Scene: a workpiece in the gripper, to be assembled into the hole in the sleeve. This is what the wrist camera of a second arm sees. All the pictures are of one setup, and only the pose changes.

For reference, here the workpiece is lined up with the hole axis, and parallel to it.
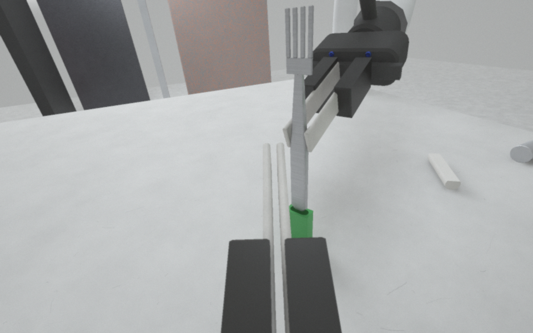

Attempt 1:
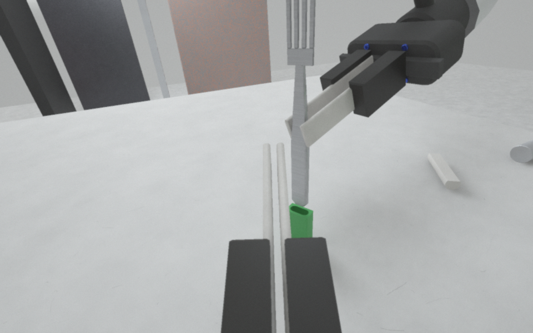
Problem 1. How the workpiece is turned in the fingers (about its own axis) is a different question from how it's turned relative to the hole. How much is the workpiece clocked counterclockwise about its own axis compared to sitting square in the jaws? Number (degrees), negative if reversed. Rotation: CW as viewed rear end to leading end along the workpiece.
19

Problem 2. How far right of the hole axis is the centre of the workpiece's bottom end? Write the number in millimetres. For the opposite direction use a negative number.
0.5

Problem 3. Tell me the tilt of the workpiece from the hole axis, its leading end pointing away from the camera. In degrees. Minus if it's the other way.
0
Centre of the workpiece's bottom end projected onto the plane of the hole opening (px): [299, 210]

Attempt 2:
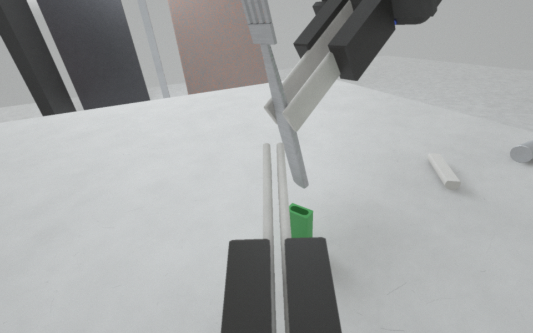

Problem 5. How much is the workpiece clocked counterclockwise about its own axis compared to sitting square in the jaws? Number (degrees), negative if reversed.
0

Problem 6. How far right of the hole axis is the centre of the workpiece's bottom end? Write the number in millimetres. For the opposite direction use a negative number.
2.1

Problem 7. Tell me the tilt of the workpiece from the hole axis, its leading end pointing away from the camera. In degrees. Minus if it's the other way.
13
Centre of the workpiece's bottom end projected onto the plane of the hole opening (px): [301, 211]

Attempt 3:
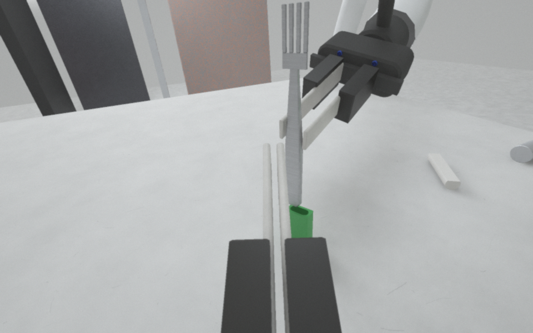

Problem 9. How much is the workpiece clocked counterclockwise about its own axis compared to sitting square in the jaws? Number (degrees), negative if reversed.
0

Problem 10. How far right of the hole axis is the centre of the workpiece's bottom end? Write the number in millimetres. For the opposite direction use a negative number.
-5.1

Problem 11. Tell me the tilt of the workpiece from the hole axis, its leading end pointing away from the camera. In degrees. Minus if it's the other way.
-1
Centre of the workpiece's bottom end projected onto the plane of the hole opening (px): [293, 208]

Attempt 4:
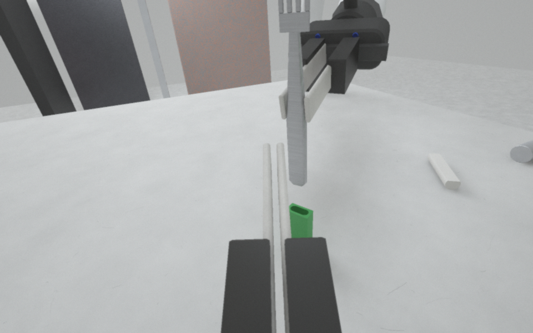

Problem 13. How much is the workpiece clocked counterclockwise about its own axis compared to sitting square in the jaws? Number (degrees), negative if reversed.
0

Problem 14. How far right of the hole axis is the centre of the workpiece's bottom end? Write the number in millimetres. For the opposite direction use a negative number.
-1.1

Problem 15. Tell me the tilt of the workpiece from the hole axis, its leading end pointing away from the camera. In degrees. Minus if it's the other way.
4
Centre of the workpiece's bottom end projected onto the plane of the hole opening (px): [298, 209]

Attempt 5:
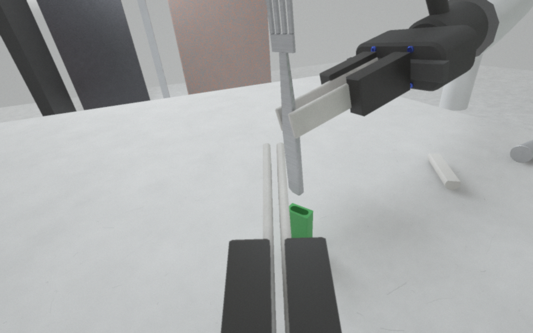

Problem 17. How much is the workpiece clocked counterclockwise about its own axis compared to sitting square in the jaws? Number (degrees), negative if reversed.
14

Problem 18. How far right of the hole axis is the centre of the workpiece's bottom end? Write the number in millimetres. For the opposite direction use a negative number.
-2.4

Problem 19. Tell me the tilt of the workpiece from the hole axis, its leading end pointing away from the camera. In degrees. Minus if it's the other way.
5
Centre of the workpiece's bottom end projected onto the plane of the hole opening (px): [296, 208]
